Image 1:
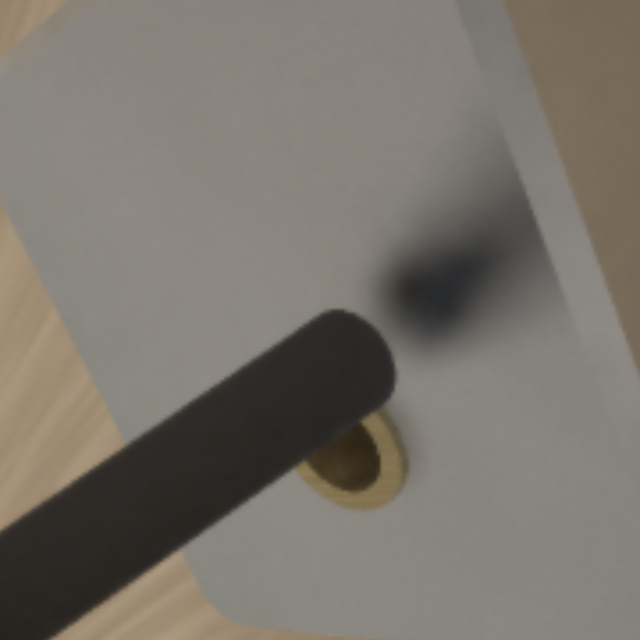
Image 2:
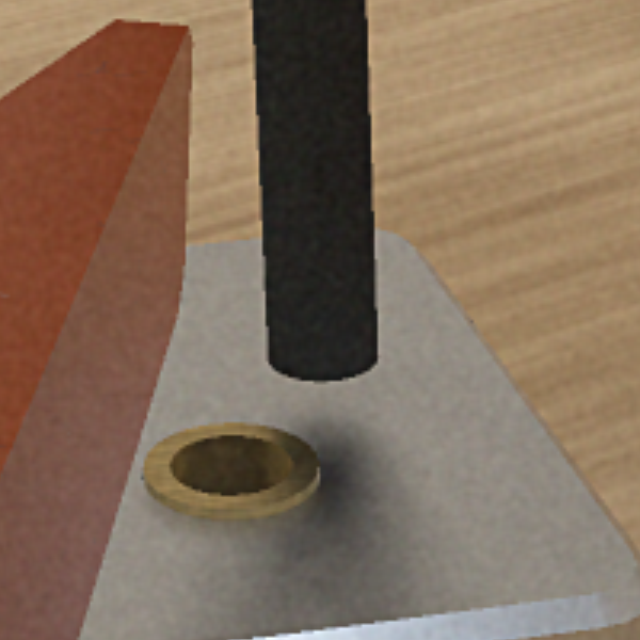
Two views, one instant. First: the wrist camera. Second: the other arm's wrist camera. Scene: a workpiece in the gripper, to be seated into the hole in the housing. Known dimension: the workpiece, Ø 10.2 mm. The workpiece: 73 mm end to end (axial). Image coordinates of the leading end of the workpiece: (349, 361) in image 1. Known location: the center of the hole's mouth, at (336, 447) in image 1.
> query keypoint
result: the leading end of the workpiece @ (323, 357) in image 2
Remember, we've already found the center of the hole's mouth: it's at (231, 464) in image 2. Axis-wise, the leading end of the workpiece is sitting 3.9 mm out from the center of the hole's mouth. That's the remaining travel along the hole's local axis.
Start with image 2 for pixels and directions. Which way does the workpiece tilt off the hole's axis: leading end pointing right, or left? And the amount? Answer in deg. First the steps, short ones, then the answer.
Leading end at (323, 357)
30 mm back along its center line: (311, 48)
If it were straight, that would be at (318, 51)
The difference has a component of 7.8 px left
At about 11.26 px/mm, that's 7.8 / 11.26 = 0.7 mm
Its tail end leans asin(0.7 / 30) = 1° that way, so its leading end points right
Final answer: Right, 1°
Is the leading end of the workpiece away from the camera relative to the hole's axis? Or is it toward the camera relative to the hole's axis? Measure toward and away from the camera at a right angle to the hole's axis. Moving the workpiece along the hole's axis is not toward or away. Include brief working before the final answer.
Image 2: leading end at (323, 357), hole at (231, 464)
Image 1: leading end at (349, 361), hole at (336, 447)
Let g be the gap along the axis, d the offset away from image 2's camera, and s the offset to the right in image 2
s ≈ 8.5 mm
In image 2 it looks 9.5 mm out along the axis: 0.88 g + 0.48 d - 0.01 s = 9.5
In image 1 it looks -5.5 mm across the axis (down is positive): -0.81 d + 0.59 s = -5.5
Solving: g = 3.8 mm, d = 13.0 mm
Final answer: Away
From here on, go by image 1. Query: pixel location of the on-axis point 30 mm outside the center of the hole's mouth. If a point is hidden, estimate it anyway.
(122, 612)
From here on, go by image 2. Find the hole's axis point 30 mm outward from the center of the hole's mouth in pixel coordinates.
(223, 147)
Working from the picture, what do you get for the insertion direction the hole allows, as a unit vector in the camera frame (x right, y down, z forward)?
[0.04, 0.96, 0.29]
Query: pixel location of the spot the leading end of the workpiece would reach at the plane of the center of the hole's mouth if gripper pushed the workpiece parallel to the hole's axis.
(323, 395)
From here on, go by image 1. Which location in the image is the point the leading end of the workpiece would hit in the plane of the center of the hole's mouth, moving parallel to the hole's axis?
(378, 339)
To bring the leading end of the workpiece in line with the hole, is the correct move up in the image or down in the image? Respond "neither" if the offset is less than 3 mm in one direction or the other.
Down
